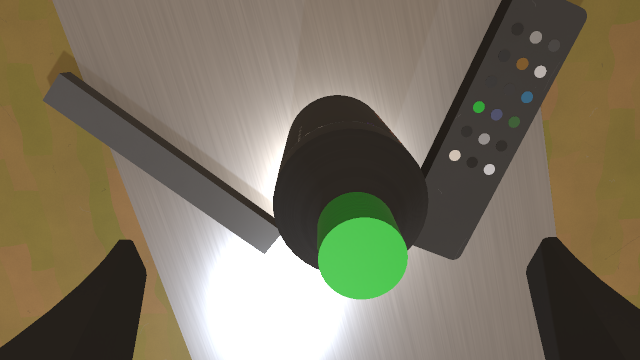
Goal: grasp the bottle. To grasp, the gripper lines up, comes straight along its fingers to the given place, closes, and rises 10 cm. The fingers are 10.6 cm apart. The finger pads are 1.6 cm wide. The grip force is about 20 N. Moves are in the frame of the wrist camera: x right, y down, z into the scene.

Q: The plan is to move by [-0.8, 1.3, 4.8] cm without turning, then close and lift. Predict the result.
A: A finger catches its edge, and pushes it aside.

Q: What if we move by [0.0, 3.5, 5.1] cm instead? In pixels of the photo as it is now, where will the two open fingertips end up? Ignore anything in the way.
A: [191, 329] and [474, 326]

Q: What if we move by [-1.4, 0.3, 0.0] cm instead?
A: [85, 267] and [481, 264]
